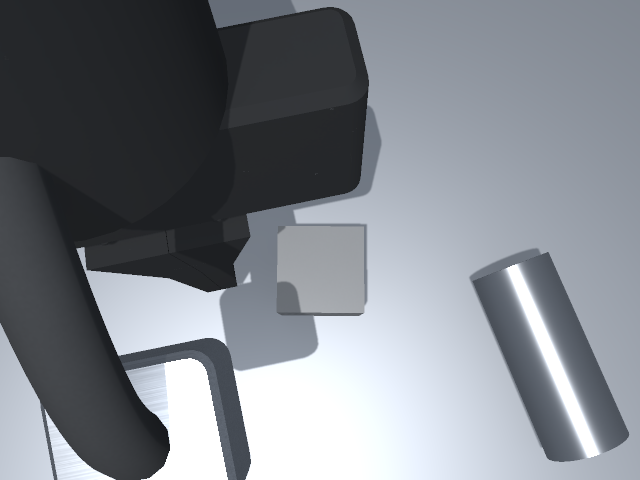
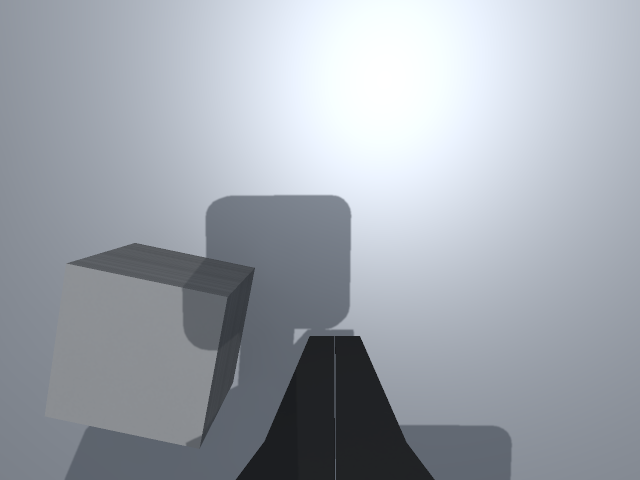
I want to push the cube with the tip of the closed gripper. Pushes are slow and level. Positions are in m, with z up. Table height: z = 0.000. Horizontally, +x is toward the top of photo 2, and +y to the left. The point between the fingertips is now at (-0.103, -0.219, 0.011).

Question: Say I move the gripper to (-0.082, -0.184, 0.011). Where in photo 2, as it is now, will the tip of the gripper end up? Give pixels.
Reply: (210, 283)

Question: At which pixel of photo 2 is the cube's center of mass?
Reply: (163, 332)

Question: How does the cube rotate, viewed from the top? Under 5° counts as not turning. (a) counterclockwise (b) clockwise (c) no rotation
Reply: a
